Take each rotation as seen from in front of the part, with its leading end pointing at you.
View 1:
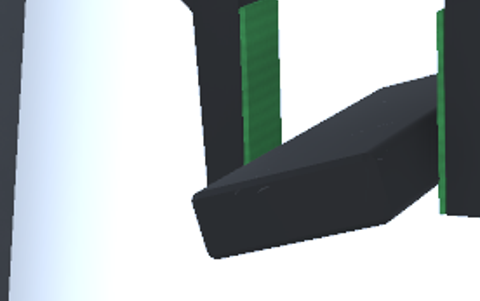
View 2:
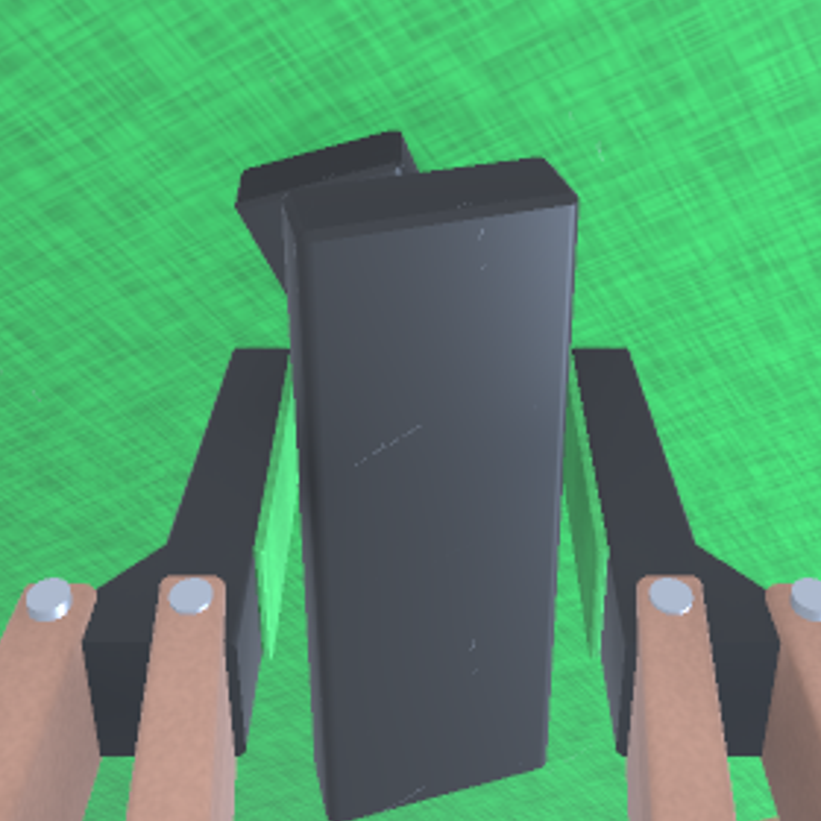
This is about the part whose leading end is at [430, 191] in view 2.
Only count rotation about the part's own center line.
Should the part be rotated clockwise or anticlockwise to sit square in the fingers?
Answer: Clockwise
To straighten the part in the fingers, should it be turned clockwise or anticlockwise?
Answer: Clockwise
